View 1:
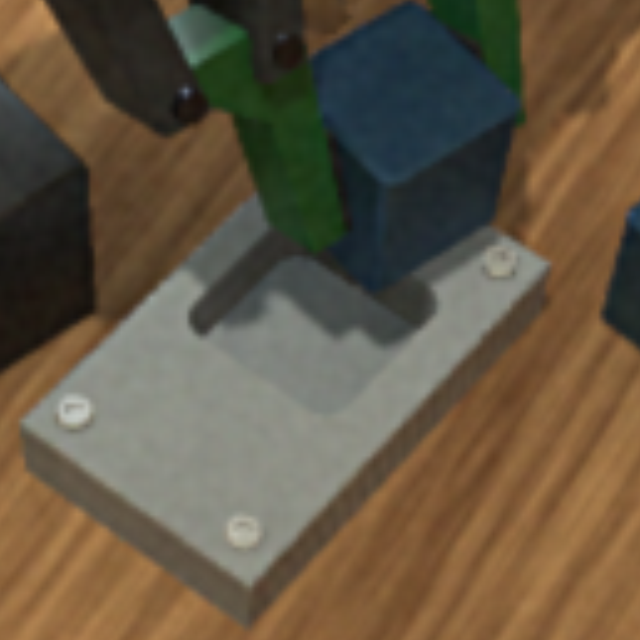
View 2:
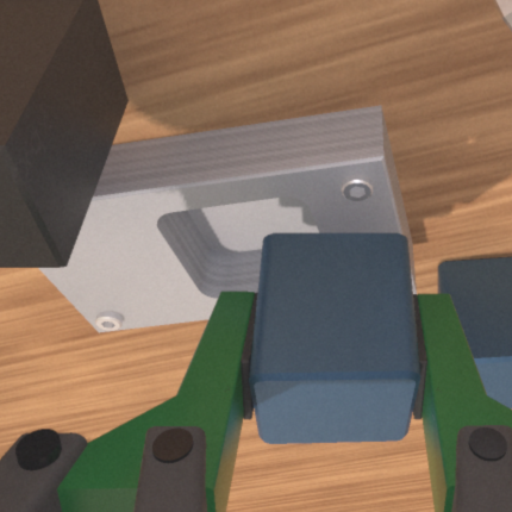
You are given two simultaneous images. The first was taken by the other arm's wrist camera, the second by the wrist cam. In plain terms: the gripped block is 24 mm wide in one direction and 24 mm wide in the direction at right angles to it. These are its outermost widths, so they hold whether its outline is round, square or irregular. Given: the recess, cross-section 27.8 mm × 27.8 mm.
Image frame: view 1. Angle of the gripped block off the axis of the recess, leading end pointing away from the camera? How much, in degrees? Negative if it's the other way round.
-0.2
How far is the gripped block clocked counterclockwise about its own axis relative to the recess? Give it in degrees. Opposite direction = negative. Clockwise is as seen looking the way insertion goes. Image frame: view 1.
-13.2
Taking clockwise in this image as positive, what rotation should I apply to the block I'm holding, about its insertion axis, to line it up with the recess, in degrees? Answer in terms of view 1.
-13.2°
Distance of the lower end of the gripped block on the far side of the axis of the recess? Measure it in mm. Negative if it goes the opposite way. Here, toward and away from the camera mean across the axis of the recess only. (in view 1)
14
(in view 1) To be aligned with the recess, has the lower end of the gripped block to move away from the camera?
No
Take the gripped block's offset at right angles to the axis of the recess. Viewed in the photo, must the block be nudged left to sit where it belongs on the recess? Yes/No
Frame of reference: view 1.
Yes
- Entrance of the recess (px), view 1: [313, 309]
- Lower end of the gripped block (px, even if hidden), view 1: [383, 205]
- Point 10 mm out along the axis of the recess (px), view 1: [317, 268]
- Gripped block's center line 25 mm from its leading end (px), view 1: [401, 88]
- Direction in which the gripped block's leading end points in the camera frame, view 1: [-0.03, 0.45, 0.89]
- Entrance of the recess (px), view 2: [250, 252]
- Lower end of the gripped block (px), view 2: [335, 271]
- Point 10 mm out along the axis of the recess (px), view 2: [244, 298]
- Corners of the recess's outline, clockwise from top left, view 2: [149, 215], [304, 194], [339, 284], [205, 300]
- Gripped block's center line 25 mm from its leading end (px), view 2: [334, 411]
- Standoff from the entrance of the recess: 7 mm
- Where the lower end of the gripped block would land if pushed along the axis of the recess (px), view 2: [336, 238]
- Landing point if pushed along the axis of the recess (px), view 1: [379, 235]
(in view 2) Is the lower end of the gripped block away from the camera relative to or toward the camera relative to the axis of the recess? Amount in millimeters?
Toward, 6 mm
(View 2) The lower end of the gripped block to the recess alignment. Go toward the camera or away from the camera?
Away
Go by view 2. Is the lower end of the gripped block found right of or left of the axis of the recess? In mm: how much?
Right, 16 mm
